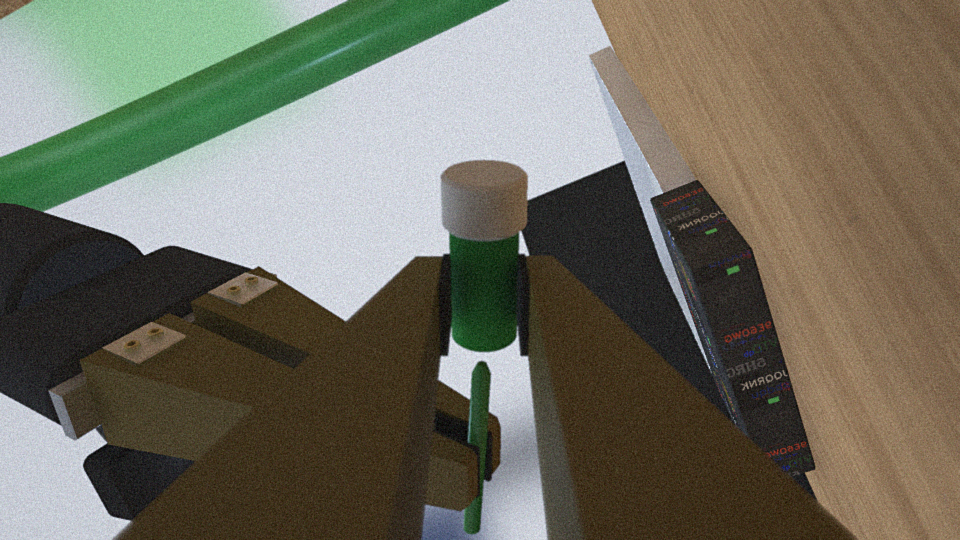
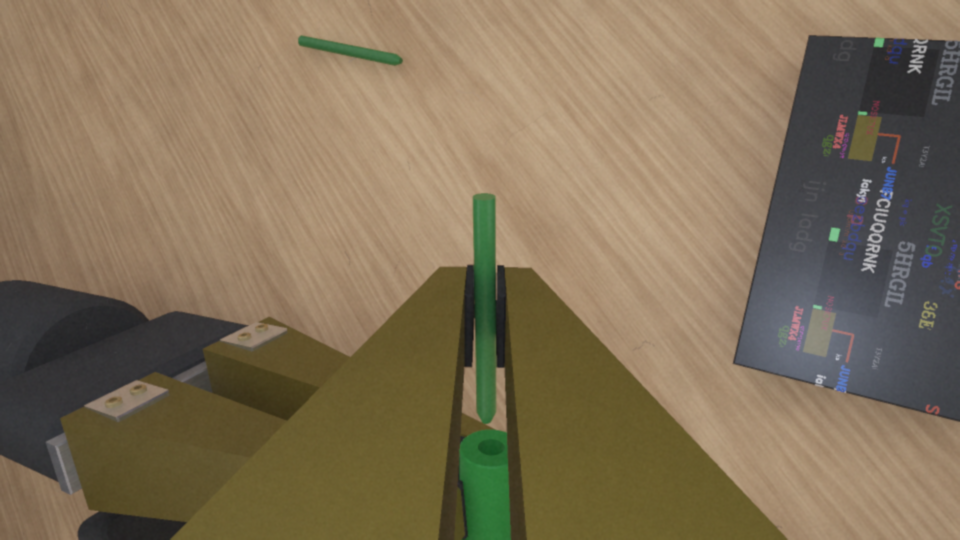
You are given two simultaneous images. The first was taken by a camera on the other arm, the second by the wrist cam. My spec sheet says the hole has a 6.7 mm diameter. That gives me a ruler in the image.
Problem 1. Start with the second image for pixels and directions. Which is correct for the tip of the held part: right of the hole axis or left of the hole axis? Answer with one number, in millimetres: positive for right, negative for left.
-1.3
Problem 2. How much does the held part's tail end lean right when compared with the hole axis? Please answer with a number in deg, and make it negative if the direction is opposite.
-1
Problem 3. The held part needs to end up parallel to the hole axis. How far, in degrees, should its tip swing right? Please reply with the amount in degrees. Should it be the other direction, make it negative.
-1
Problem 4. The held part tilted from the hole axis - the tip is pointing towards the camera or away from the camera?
away
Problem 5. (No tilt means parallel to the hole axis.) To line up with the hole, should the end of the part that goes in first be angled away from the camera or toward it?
toward
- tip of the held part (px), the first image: [482, 363]
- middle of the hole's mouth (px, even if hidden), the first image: [484, 334]
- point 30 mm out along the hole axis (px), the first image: [484, 431]
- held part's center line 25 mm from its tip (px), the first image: [477, 441]
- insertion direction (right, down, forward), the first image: [0.00, -0.89, -0.46]
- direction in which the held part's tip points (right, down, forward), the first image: [0.05, -0.88, -0.46]
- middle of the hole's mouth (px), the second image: [491, 447]
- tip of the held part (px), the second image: [486, 420]
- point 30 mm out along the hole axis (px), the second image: [493, 339]
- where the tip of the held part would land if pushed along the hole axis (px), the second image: [486, 446]
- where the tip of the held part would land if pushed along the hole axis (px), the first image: [482, 337]
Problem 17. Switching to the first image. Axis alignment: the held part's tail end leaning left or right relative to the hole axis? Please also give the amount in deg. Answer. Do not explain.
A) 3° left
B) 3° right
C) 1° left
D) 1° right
A
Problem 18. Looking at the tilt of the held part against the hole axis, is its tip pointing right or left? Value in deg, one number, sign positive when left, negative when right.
-3
